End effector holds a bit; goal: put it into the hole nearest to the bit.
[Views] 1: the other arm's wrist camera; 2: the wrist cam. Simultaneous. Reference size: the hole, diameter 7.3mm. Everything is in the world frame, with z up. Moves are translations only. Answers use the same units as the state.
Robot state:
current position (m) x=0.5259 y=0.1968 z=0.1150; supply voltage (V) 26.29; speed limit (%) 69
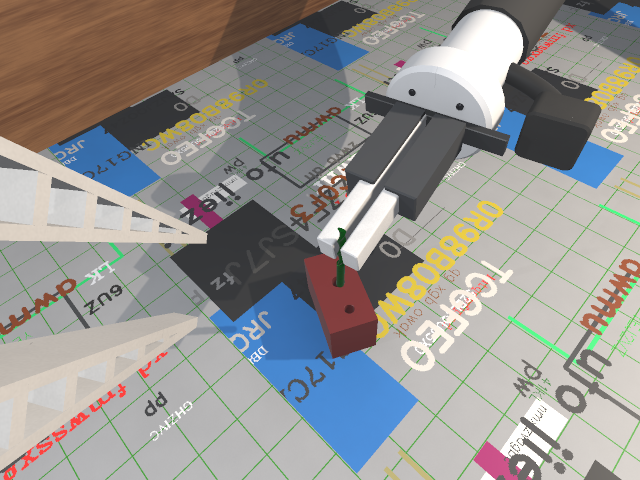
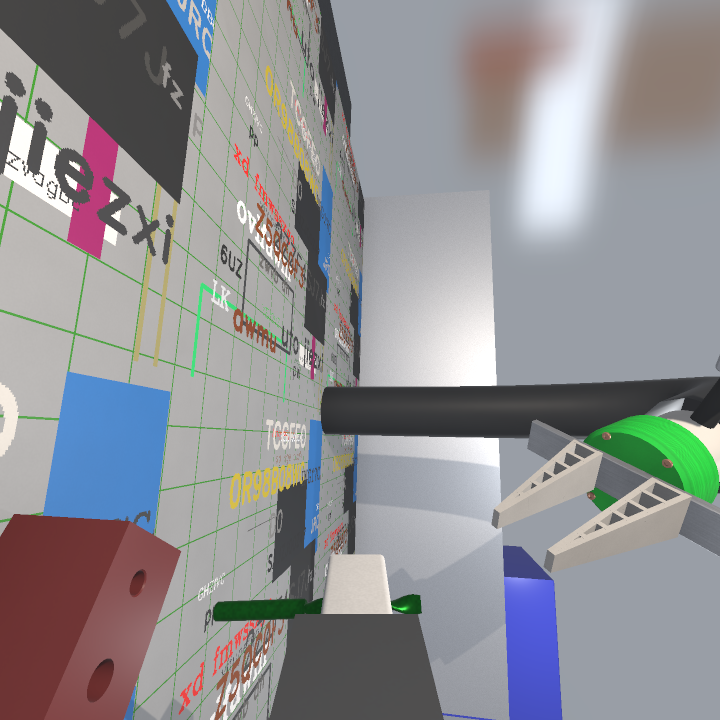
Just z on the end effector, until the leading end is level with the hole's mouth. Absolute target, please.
x=0.5259 y=0.1968 z=0.0877

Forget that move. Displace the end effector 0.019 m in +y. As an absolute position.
x=0.5259 y=0.2158 z=0.1150
